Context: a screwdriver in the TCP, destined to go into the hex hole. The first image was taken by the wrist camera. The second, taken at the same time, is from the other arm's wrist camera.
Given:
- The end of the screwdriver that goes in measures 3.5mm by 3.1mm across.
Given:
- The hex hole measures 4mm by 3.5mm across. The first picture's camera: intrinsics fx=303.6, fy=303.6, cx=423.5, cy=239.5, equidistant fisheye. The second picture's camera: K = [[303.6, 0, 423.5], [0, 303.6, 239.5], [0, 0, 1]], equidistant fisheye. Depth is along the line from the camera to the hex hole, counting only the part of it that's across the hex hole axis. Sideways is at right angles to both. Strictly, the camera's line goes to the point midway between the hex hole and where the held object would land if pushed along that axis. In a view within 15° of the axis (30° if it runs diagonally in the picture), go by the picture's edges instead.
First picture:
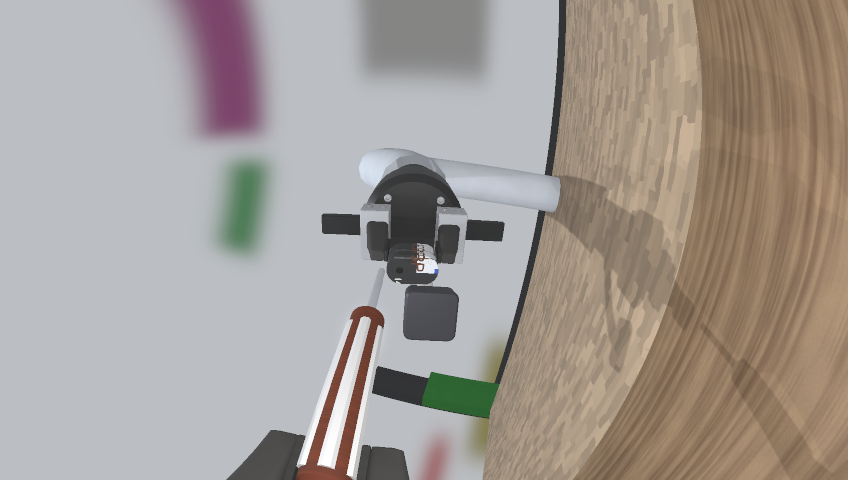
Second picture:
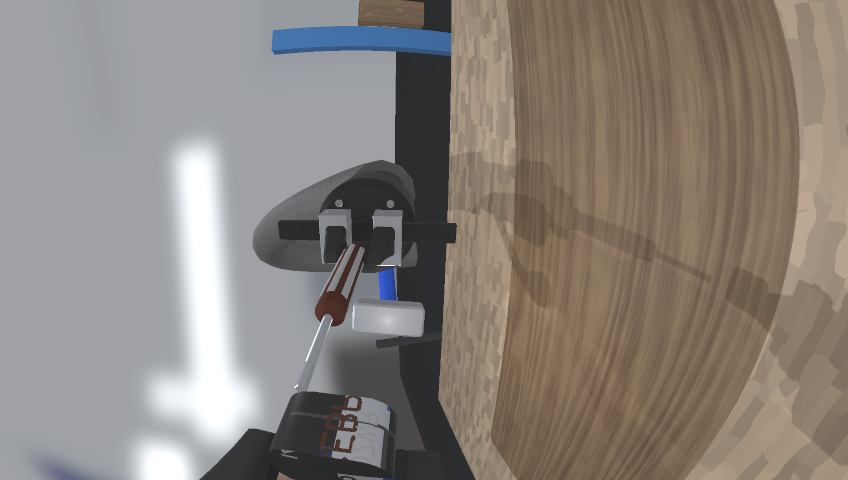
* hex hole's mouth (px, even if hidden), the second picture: [316, 411]
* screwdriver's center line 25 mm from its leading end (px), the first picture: [373, 299]
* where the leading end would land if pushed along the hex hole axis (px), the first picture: [383, 261]

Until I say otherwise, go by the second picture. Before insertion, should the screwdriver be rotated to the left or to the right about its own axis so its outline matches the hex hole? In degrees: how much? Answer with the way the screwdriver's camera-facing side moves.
Hard to tell from this view: probably between 8° right and 37° right. I'd look again from closer, or from another side.
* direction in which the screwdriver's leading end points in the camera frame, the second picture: [0.05, 0.33, -0.94]
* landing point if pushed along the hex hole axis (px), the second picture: [289, 416]

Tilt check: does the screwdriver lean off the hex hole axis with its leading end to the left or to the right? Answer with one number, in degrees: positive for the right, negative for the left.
+2
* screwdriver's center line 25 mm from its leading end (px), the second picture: [321, 335]

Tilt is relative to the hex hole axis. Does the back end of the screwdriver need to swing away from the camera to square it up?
No

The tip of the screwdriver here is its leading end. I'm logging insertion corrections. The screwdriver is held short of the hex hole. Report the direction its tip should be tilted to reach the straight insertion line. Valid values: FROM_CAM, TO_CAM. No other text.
FROM_CAM
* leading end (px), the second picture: [300, 389]
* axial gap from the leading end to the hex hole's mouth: 9.7 mm
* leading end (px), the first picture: [381, 270]
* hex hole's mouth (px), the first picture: [399, 270]

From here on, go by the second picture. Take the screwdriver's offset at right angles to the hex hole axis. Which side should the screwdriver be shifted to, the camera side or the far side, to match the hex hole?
The camera side, 7.0 mm.

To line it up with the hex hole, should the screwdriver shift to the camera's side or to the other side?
the camera's side
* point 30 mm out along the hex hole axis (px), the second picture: [341, 335]

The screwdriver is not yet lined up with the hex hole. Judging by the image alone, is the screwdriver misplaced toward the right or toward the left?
Toward the left

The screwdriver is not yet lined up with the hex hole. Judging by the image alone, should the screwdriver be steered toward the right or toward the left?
Toward the right
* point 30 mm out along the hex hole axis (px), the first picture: [396, 304]

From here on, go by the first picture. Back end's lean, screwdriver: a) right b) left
b

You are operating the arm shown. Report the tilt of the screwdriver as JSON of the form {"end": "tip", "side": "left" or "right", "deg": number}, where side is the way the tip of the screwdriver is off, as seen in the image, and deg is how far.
{"end": "tip", "side": "right", "deg": 2}

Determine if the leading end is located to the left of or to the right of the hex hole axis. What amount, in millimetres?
left, 8.2 mm
